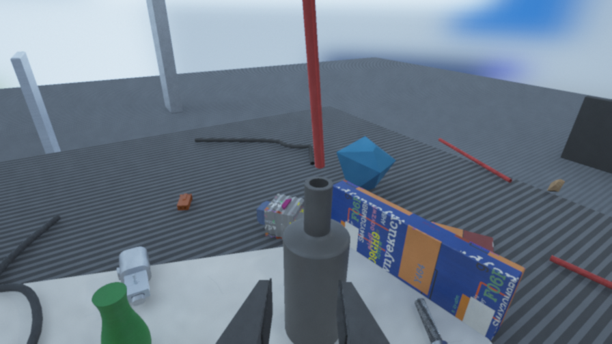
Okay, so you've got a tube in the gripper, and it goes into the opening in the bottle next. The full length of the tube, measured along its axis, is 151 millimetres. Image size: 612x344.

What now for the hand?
Tilt the tube's top 5 degrees right and 9 degrees to the far side, pivoting on its lower end. Then slide it straight in.
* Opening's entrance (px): (318, 182)
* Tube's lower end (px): (320, 165)
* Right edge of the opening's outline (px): (328, 183)
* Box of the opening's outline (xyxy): [308, 178, 328, 187]
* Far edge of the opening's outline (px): (318, 178)
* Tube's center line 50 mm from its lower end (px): (313, 74)
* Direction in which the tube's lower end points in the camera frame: [0.08, 0.81, 0.58]
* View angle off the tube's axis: 55 degrees
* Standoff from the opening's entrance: 10 mm
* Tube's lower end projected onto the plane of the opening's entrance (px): (319, 181)
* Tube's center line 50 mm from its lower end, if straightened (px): (323, 69)
